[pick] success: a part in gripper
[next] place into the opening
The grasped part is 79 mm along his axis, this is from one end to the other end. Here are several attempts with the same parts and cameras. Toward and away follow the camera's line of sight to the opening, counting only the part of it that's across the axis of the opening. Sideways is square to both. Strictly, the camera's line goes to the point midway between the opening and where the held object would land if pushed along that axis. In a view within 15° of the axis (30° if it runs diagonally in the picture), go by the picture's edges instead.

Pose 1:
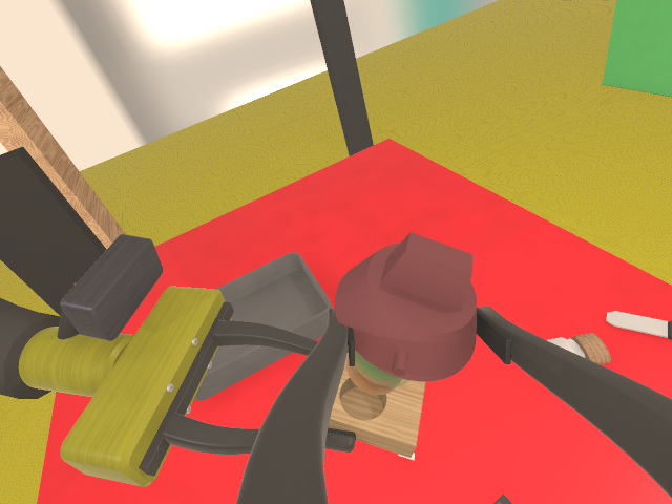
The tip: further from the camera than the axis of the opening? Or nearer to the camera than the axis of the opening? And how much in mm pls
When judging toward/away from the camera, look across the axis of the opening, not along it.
nearer, 10.8 mm
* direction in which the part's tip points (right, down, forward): [-0.21, 0.69, 0.70]

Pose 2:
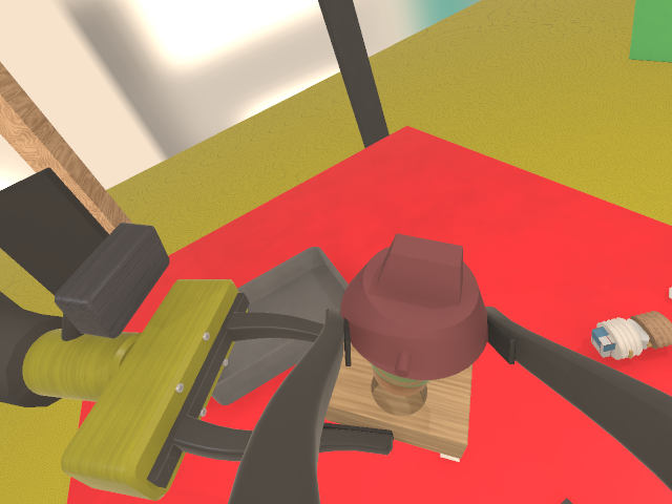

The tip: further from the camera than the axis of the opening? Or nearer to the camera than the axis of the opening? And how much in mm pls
further, 0.4 mm
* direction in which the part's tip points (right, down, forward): [0.01, 0.71, 0.70]

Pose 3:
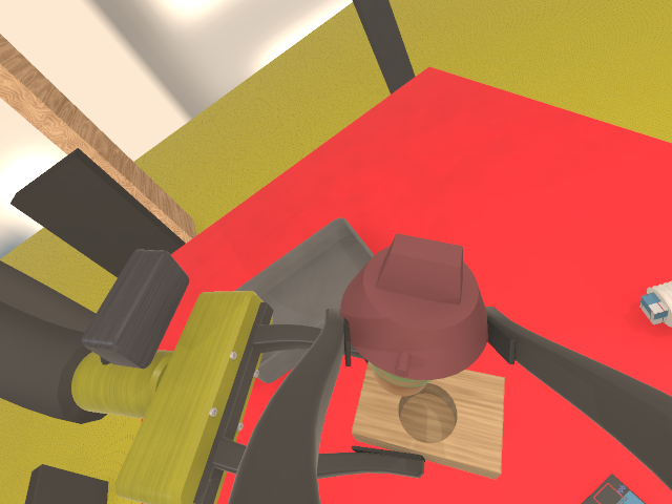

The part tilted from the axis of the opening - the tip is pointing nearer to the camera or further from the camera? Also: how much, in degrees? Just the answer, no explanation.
nearer, 8°

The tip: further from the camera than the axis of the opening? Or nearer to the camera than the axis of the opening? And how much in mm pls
further, 13.2 mm
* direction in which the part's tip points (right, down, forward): [0.01, 0.71, 0.70]

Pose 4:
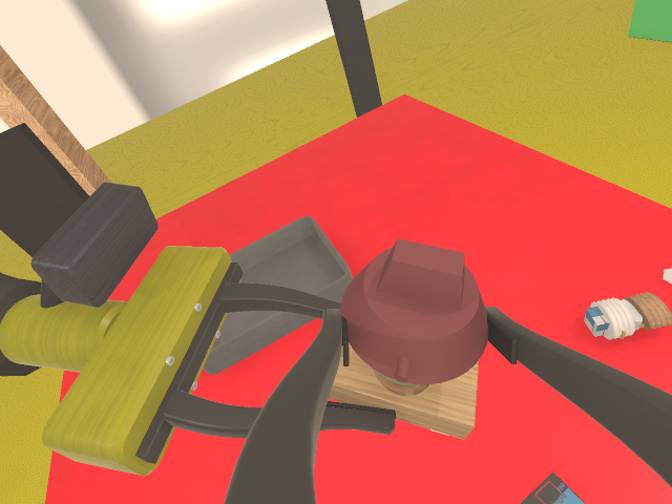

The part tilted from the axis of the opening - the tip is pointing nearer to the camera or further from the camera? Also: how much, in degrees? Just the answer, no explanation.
0°
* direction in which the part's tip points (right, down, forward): [0.01, 0.66, 0.75]

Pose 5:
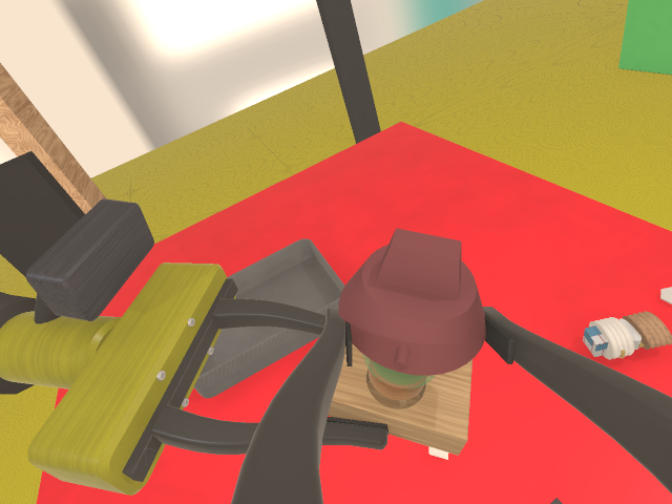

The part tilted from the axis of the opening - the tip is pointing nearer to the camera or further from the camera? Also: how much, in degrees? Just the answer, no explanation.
nearer, 4°

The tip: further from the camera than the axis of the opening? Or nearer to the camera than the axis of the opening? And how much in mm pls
further, 0.1 mm
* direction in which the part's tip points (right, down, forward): [-0.02, 0.75, 0.66]

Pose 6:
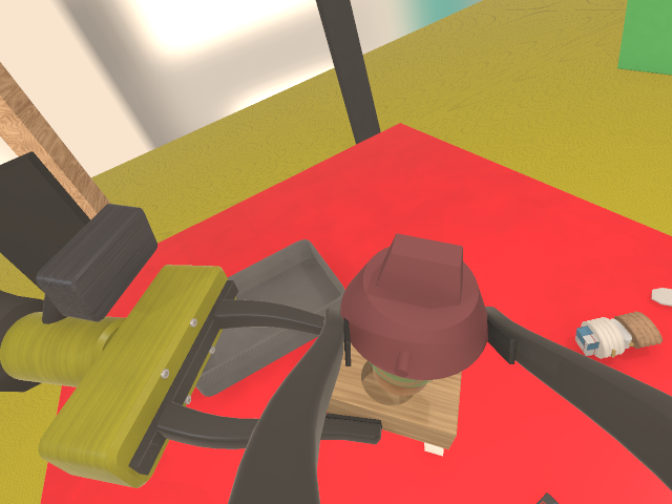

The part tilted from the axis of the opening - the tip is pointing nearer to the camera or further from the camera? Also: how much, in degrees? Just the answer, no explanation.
0°

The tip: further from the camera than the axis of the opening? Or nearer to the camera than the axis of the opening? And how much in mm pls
nearer, 1.1 mm
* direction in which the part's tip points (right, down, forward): [0.01, 0.71, 0.70]

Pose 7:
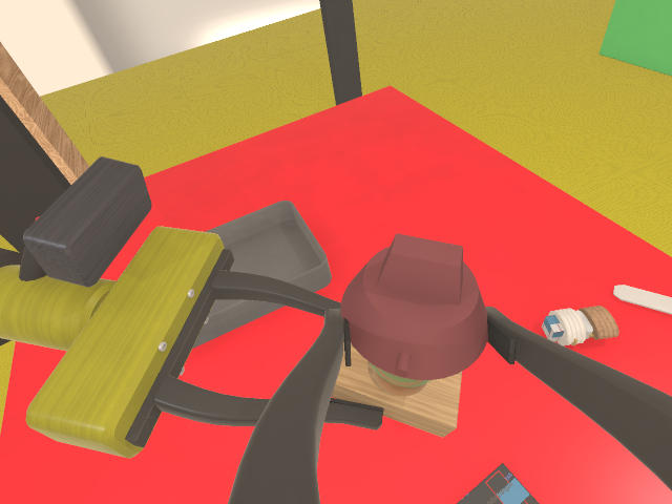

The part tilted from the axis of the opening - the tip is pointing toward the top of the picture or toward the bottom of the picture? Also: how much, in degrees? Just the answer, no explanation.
down, 7°

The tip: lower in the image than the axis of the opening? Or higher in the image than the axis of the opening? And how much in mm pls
lower, 6.1 mm
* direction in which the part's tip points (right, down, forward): [0.01, 0.71, 0.70]

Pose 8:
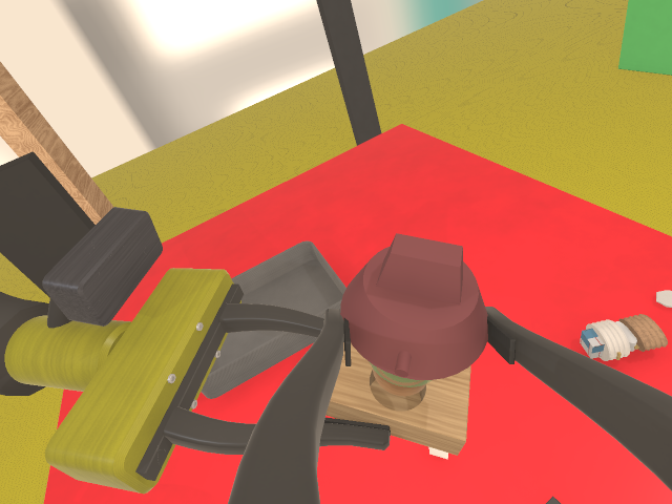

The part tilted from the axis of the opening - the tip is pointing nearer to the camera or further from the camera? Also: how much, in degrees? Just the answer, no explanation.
0°

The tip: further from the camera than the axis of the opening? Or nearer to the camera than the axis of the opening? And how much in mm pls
0.0 mm
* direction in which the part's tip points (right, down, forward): [0.01, 0.71, 0.70]
